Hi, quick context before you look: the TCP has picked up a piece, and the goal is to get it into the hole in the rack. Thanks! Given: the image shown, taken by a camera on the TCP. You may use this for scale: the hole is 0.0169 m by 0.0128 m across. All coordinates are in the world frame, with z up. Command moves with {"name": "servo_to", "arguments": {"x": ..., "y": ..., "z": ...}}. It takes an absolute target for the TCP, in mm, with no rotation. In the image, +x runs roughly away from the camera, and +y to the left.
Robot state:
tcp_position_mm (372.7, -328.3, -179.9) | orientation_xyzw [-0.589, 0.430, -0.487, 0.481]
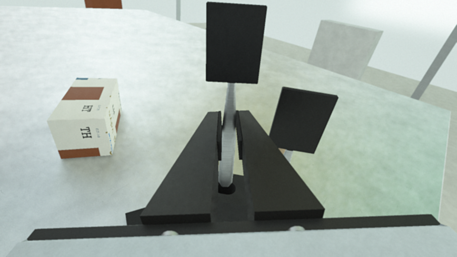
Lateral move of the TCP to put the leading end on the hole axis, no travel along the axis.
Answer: {"name": "servo_to", "arguments": {"x": 370.8, "y": -328.2, "z": -179.9}}

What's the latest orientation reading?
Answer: [-0.589, 0.430, -0.487, 0.481]
